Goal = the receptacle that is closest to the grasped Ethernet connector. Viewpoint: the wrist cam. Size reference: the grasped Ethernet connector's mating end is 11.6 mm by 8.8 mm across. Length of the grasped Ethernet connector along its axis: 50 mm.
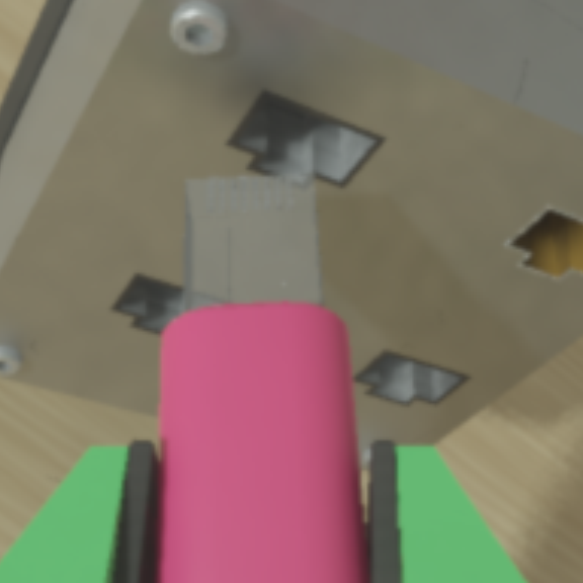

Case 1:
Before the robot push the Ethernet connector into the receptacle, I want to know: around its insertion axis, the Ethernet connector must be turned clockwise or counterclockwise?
Clockwise

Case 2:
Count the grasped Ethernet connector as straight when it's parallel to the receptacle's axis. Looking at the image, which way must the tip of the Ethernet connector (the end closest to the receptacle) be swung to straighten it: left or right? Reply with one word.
right

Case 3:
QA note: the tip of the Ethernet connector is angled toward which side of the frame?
Left

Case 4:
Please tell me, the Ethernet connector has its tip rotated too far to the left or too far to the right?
Too far to the left.

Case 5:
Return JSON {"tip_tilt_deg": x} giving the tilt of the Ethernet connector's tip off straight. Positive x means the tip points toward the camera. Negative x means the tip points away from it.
{"tip_tilt_deg": 3}

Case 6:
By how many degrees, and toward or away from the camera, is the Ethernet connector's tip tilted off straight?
3 degrees, toward the camera.

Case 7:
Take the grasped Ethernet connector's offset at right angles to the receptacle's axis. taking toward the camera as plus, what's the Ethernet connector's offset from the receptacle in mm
+1 mm

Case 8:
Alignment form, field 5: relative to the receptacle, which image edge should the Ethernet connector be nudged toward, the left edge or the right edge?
Right edge

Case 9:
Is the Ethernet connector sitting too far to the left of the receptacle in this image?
Yes

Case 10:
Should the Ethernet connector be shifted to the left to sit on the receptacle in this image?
No
